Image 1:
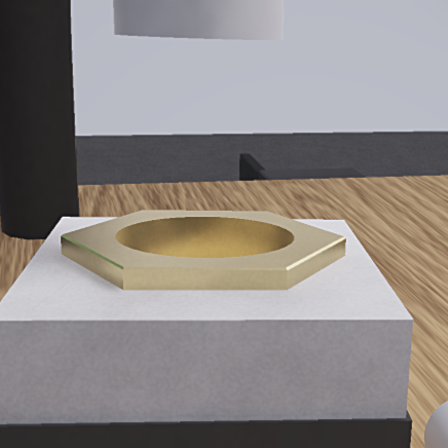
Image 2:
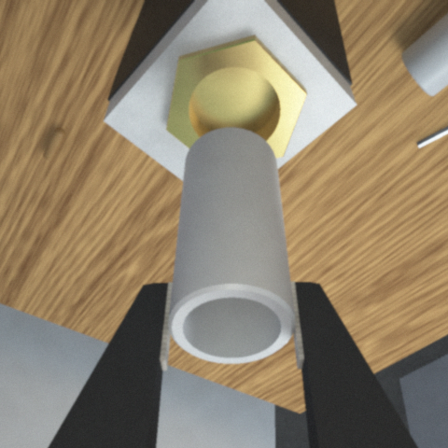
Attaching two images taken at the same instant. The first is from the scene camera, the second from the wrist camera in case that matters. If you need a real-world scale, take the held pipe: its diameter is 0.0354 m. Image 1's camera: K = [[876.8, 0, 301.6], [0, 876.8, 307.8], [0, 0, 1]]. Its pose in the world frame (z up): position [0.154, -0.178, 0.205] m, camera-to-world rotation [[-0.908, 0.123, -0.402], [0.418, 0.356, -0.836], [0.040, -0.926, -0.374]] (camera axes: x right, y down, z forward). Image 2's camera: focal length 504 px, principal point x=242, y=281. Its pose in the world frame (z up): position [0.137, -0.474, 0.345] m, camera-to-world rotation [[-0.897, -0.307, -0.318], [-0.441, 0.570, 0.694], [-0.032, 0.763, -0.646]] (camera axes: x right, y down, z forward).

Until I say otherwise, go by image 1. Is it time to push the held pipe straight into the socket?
Yes. It's lined up and straight, so push it straight in.
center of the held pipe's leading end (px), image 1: x=199, y=37
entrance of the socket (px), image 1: x=205, y=235
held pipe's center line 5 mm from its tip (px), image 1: x=199, y=12
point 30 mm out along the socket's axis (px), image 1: x=205, y=100
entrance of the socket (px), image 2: x=234, y=112
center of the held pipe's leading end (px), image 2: x=231, y=169
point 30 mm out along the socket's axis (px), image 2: x=235, y=150
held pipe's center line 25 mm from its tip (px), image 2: x=231, y=210
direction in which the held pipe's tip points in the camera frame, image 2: [-0.02, -0.73, 0.68]
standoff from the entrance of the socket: 43.2 mm
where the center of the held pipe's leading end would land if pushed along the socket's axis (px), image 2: x=230, y=112
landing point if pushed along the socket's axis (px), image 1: x=200, y=236
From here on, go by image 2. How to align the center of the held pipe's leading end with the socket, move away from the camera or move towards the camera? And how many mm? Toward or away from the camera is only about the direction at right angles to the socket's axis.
0.0 mm
